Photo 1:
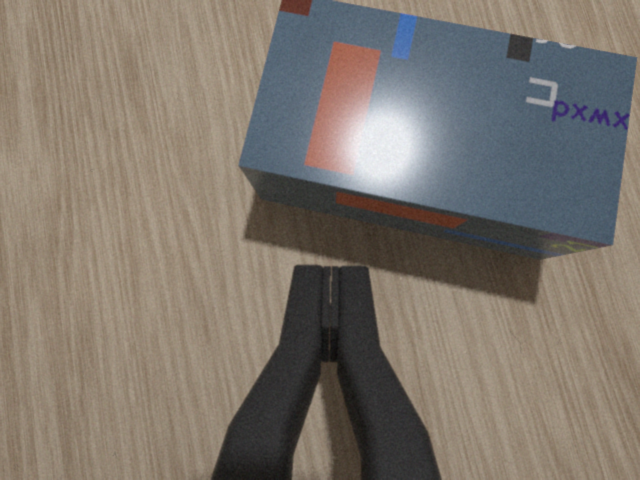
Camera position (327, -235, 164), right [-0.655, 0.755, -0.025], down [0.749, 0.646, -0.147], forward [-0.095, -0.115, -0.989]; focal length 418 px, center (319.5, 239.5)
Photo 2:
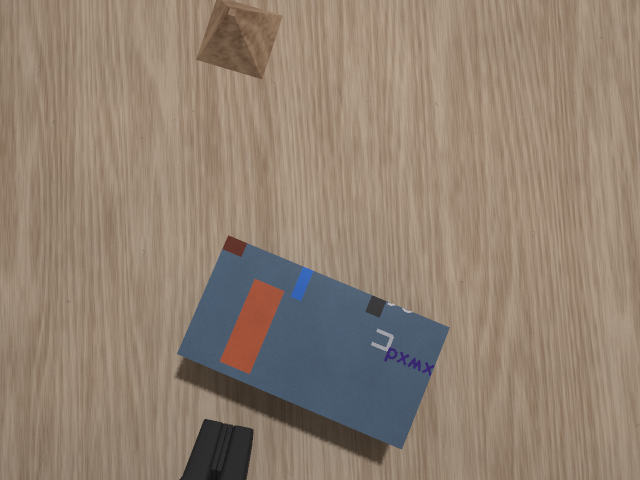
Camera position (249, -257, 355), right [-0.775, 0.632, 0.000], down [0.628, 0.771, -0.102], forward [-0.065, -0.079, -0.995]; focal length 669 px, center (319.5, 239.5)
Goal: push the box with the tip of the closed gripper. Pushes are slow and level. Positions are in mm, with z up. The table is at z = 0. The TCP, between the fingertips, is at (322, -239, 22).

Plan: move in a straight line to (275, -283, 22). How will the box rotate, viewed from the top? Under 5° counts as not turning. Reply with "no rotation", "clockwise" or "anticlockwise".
clockwise
